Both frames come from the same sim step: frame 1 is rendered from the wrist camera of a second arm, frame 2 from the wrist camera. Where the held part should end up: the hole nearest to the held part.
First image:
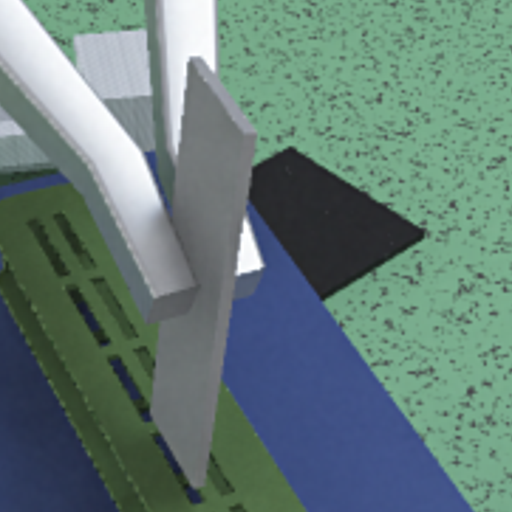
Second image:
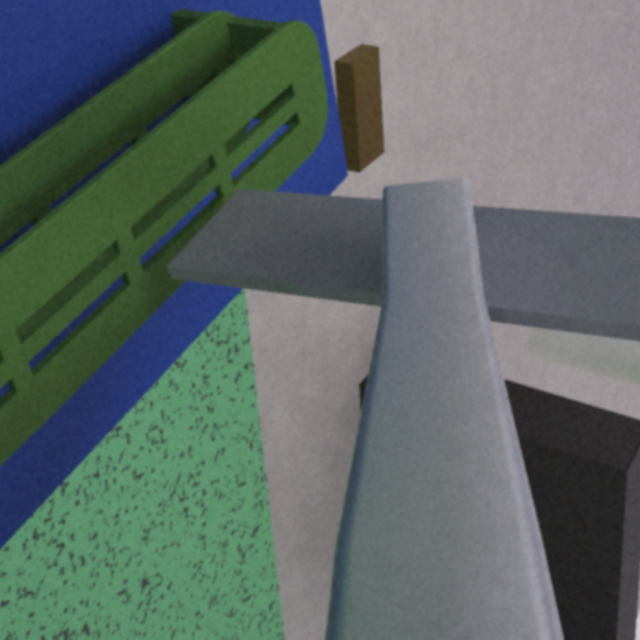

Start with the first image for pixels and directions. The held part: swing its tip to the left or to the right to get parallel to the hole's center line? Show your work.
Tip at (176, 450)
50 mm back along its center line: (202, 246)
If it were straight, that would be at (163, 245)
The difference has a component of 38.7 px to the right
At about 5.73 px/mm, that's 38.7 / 5.73 = 6.8 mm
Its back end leans asin(6.8 / 50) = 8° that way, so its tip points to the left
Final answer: right
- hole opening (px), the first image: (177, 466)
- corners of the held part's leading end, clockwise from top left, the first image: (149, 415), (161, 412), (204, 486), (193, 489)
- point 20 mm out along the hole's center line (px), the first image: (173, 392)
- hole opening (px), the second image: (183, 226)
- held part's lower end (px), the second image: (205, 232)
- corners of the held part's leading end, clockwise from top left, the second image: (238, 188), (242, 200), (170, 278), (165, 266)
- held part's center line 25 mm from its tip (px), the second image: (333, 244)
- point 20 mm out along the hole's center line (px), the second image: (282, 252)
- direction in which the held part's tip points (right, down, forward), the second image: [-0.84, -0.04, 0.55]
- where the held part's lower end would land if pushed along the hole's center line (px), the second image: (184, 226)
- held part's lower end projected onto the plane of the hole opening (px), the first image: (177, 466)
